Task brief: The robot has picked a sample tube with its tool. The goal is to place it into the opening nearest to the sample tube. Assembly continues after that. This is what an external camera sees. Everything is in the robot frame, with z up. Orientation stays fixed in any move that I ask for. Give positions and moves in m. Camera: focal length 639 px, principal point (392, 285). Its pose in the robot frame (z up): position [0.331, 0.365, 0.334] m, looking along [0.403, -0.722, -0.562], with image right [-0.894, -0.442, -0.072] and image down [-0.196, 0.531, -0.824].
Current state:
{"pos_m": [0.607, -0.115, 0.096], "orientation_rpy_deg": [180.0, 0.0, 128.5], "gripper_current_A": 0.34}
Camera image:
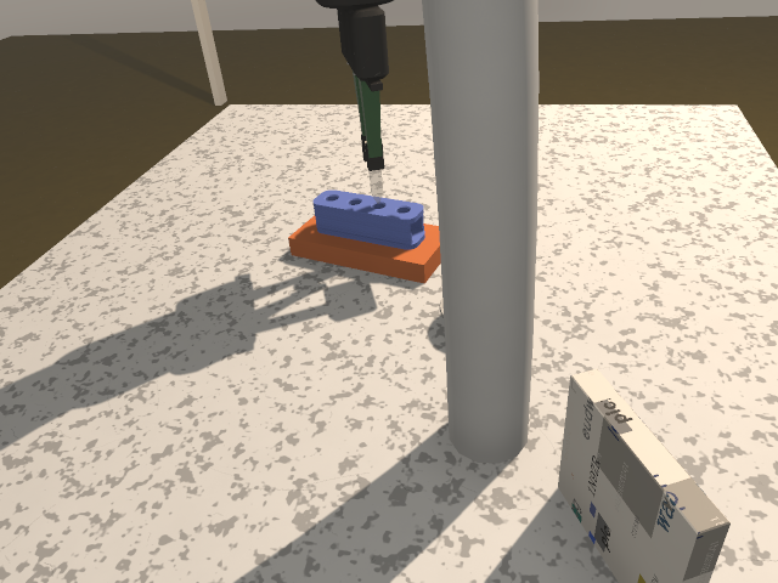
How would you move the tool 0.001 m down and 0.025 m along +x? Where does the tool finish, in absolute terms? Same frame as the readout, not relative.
[0.632, -0.115, 0.095]
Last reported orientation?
[180.0, 0.0, 128.5]
